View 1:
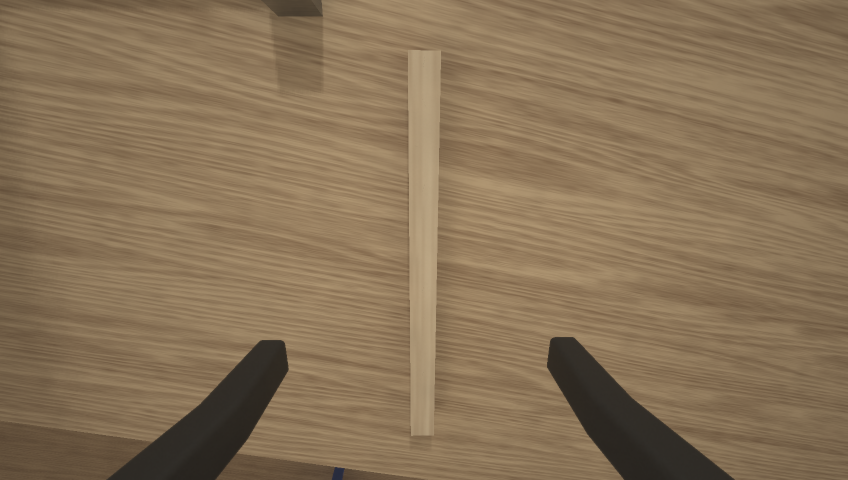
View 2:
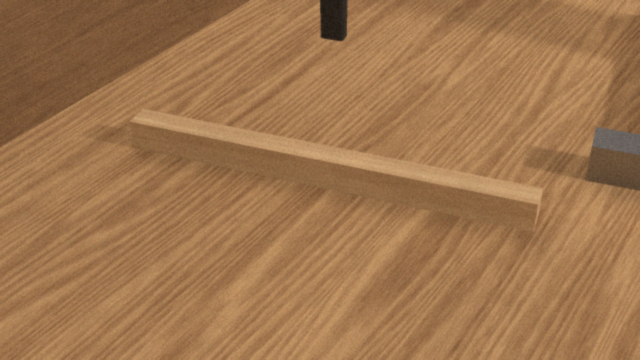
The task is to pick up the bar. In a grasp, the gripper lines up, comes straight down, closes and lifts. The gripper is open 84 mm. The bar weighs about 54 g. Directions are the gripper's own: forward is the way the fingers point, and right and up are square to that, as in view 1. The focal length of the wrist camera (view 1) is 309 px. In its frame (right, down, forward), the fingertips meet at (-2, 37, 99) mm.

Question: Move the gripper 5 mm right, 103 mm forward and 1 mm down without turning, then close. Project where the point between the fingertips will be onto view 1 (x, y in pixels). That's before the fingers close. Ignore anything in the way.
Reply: (426, 254)

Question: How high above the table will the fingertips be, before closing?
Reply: 16 mm

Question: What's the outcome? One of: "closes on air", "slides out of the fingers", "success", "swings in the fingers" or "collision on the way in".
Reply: success
